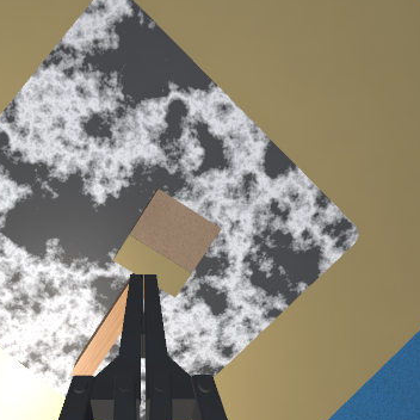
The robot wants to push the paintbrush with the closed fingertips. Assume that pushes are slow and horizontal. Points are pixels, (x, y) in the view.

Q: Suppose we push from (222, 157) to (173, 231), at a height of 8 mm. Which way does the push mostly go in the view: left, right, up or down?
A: down

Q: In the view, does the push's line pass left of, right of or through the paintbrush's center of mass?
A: Through it

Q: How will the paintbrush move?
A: It slides along with almost no turn.
